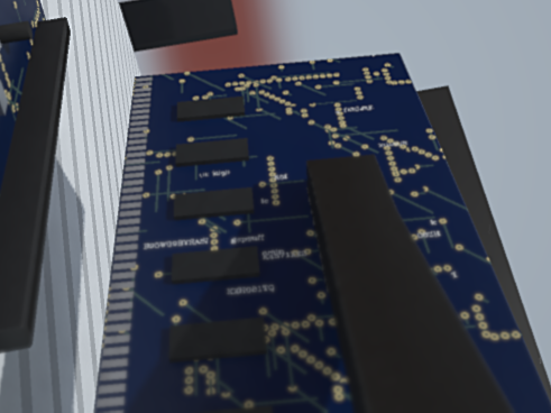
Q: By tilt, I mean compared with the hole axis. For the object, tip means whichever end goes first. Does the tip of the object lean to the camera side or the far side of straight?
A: It leans to the far side, by 3.4°.

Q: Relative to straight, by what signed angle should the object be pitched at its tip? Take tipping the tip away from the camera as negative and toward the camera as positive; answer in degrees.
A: +3.4°

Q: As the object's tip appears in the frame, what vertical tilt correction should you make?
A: Tip tilted down

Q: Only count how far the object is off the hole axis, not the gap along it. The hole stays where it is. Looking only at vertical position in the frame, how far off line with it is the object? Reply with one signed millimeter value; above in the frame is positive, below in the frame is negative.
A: -18.9 mm

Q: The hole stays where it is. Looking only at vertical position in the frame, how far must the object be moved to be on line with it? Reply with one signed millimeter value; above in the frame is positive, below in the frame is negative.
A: +18.9 mm

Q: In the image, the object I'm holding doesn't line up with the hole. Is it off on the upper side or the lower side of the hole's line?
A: lower

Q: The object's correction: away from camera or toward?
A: Away from the camera.

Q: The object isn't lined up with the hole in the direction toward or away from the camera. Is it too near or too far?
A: Too near

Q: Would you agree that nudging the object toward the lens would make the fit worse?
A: Yes
